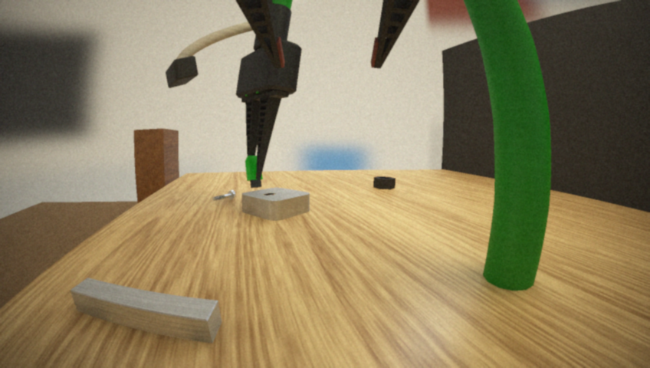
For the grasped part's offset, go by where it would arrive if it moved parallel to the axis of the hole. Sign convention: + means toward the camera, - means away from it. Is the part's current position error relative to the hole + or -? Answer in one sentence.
The error is -.
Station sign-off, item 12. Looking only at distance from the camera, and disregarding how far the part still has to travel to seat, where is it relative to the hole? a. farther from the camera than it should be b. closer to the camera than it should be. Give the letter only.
a
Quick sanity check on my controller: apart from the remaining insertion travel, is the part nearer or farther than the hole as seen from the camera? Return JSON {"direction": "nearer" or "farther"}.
{"direction": "farther"}
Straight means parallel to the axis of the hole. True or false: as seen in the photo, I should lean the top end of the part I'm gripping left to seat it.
False
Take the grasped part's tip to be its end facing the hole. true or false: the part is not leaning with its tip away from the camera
true
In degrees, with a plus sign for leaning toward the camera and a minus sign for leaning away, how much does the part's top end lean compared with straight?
-16°
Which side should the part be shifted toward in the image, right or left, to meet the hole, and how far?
Right, 17.1 mm
